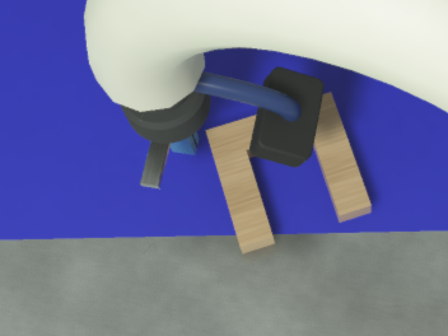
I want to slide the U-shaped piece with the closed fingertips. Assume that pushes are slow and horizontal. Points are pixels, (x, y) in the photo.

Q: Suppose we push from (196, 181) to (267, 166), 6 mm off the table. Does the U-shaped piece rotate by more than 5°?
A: No.
